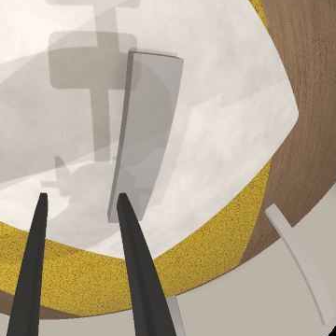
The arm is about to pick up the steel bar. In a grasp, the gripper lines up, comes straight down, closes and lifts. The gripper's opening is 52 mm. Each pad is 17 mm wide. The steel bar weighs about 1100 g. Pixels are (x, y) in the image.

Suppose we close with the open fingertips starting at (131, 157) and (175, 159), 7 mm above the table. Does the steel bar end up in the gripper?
No.
